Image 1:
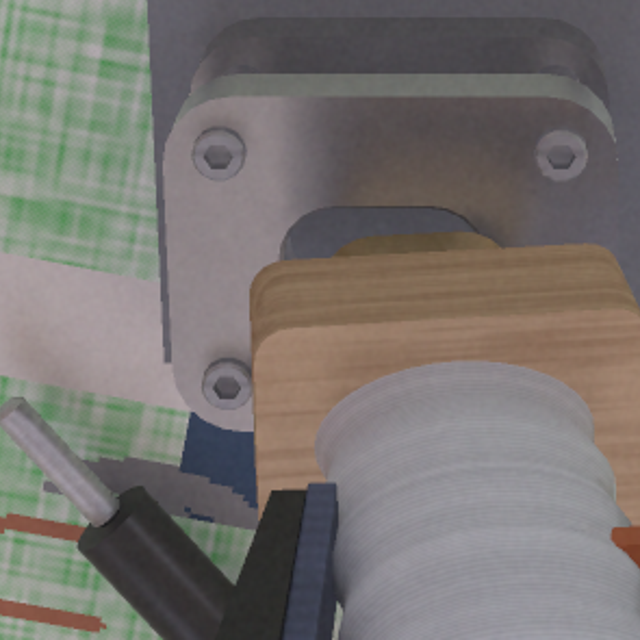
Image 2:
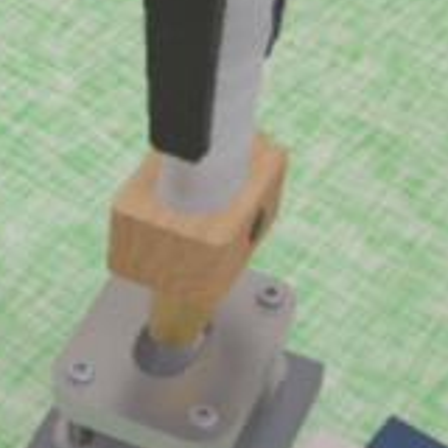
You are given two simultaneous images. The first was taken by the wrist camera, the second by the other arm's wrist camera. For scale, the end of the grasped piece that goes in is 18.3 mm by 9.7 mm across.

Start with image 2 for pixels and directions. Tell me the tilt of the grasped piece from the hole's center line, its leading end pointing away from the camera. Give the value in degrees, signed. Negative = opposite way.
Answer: -7
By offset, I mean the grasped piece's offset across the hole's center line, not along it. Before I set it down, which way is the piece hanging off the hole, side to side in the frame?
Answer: Right
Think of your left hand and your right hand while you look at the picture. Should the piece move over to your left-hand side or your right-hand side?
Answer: It should move over to the left-hand side.
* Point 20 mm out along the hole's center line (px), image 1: [371, 354]
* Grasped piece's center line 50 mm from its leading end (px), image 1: [484, 557]
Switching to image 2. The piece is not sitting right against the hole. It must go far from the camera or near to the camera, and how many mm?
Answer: Near to the camera, by 2.8 mm.
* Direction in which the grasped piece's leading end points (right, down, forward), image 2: [-0.12, 0.69, 0.71]
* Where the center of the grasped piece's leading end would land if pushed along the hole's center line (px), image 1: [417, 267]
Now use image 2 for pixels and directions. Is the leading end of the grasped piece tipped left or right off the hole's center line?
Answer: Left
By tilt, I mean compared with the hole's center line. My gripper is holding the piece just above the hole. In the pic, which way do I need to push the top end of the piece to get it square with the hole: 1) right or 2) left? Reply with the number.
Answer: 2
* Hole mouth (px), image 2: [172, 337]
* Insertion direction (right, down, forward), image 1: [0.00, -0.28, 0.96]
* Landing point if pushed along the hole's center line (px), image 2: [182, 326]
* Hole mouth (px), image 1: [383, 262]
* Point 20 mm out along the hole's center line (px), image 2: [177, 262]
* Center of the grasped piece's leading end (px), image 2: [182, 317]
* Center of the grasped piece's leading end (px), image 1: [416, 278]
